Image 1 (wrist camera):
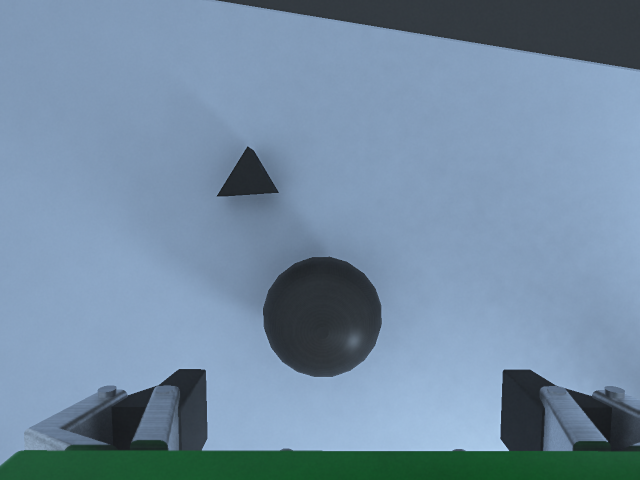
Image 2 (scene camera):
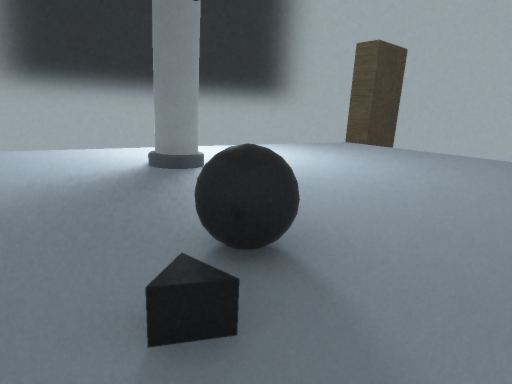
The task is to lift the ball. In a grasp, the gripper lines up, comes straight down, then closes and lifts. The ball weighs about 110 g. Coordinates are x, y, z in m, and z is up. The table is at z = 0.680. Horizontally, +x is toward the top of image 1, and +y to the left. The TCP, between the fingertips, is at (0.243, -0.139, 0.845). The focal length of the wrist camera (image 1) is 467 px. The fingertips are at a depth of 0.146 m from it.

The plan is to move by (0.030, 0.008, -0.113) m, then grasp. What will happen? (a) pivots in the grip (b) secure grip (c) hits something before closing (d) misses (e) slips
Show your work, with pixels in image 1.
Open fingertips: (240, 259) and (408, 259)
Their height above the table: 0.052 m
Way in: clear.
The fingers overlap it by 0.007 m from their tips.
They meet a corner or a slope.
That's too steep for friction to hold.
Answer: e
